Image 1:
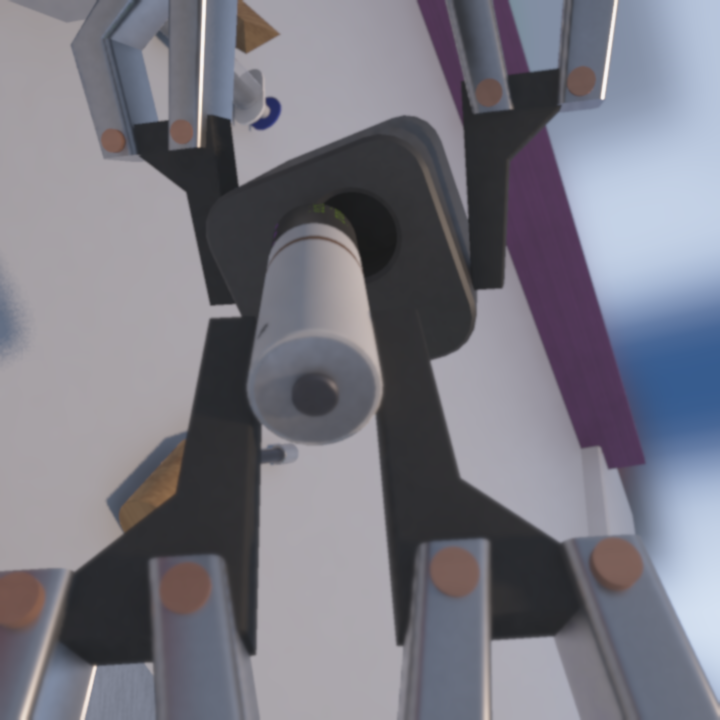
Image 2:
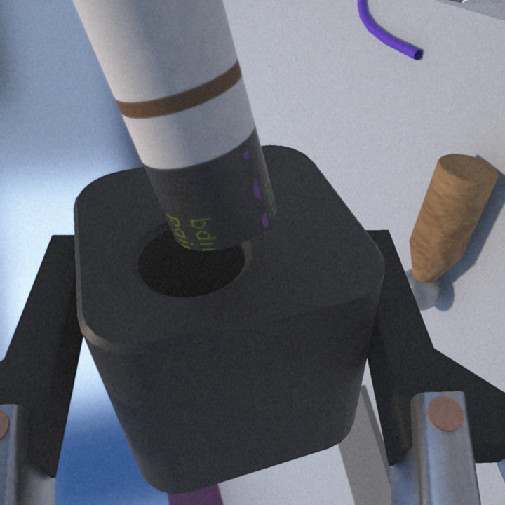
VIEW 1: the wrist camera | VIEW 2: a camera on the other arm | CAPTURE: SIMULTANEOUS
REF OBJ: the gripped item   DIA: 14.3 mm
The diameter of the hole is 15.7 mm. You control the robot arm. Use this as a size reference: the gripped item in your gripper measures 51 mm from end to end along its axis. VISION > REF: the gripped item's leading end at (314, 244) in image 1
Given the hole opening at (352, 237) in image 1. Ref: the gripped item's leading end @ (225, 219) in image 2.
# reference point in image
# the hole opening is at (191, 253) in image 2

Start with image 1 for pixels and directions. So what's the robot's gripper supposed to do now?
Tilt the gripped item's back end 13° to the left and 4° toward the top of the picture, pivoting on its tip. Move the gripped item 5.4 mm to the right. Then slide it straight in.
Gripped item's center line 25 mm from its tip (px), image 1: (314, 301)
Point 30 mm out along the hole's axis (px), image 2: (157, 36)
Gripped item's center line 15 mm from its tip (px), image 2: (189, 115)
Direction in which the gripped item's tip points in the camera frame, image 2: [0.25, 0.78, 0.58]
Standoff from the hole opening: 6.4 mm
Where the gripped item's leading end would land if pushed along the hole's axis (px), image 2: (228, 255)
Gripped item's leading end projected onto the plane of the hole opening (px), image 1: (322, 235)

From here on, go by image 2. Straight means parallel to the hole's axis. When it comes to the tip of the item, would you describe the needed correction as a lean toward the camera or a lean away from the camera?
Away
